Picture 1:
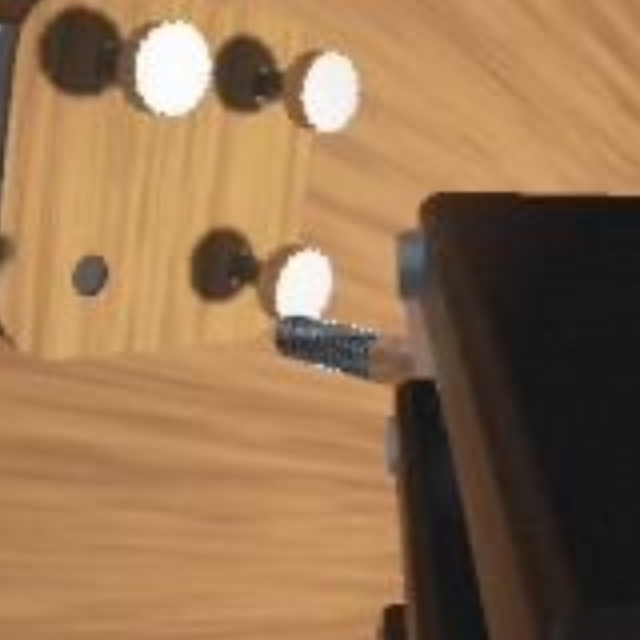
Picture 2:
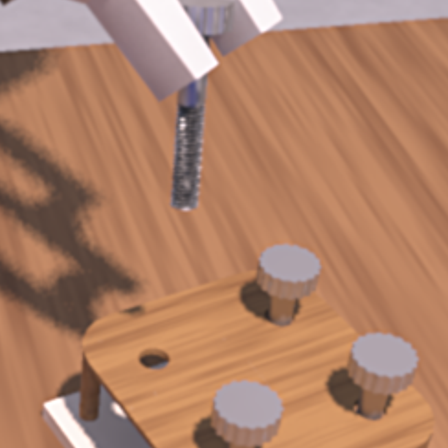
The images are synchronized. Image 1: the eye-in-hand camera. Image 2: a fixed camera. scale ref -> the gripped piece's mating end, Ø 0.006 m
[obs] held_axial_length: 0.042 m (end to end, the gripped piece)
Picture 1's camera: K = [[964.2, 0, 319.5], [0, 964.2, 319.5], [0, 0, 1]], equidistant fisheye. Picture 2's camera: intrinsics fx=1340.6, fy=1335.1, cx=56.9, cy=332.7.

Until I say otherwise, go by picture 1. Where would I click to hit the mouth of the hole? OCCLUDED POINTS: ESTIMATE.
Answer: [90, 275]

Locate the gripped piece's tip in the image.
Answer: [291, 335]

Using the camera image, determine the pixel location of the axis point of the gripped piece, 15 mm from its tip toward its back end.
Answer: [353, 351]

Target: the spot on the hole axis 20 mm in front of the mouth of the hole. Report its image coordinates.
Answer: [162, 303]

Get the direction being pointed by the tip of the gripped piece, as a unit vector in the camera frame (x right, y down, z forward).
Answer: [-0.53, -0.12, 0.84]

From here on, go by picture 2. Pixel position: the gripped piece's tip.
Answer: [184, 206]

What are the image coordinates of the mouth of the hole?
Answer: [153, 358]

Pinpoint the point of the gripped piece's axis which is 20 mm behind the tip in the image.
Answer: [190, 112]

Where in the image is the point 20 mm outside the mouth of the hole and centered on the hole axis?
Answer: [161, 292]

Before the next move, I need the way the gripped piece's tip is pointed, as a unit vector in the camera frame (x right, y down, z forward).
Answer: [-0.03, 0.91, 0.40]

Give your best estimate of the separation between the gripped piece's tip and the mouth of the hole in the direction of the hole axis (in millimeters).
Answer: 45

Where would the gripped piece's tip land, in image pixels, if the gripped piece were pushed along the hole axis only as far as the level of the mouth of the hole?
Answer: [165, 364]

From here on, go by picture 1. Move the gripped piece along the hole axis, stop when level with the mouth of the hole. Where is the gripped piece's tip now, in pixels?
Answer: [104, 267]

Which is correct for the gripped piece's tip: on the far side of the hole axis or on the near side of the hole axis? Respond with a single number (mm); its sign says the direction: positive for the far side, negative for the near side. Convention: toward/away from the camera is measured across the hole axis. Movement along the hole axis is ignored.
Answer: 2

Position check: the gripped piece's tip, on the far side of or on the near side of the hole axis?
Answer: Far side

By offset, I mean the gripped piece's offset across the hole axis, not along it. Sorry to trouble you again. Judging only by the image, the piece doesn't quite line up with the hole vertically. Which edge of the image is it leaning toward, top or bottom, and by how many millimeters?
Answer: Top, 2 mm

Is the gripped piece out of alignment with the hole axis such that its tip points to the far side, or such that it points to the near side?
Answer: Far side

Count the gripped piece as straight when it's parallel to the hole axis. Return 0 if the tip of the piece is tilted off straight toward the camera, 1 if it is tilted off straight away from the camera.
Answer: 1

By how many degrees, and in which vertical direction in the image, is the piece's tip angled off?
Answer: 2.4° down

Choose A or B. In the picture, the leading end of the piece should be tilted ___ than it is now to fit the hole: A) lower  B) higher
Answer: B
